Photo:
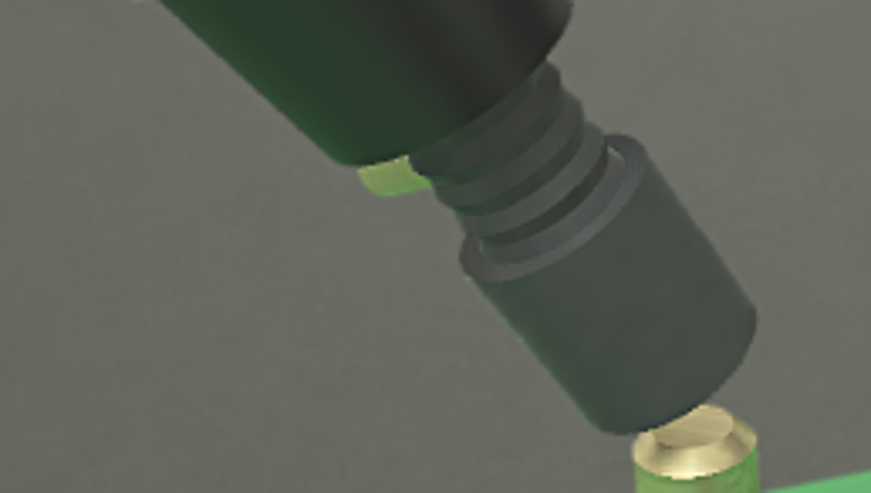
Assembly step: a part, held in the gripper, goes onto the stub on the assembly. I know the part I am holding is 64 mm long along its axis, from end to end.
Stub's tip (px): (693, 426)
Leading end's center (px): (671, 359)
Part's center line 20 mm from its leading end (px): (540, 189)
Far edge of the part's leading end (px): (661, 306)
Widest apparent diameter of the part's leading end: 203 px
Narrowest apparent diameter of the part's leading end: 106 px
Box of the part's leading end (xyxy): [584, 288, 759, 437]
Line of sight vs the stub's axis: 59.5°
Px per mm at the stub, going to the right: 11.9
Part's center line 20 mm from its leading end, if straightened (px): (650, 141)
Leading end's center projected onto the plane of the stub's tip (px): (676, 420)
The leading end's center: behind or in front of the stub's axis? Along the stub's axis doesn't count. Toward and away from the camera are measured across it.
Behind
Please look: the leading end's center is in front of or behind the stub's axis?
Behind
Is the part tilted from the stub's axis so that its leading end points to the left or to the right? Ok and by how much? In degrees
26.1° right
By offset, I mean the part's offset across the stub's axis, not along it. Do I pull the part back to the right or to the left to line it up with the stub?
right
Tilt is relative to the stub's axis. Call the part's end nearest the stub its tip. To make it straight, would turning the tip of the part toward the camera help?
Yes
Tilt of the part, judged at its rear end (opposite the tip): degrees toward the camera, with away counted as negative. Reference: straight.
8.4°
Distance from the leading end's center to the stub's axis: 2 mm
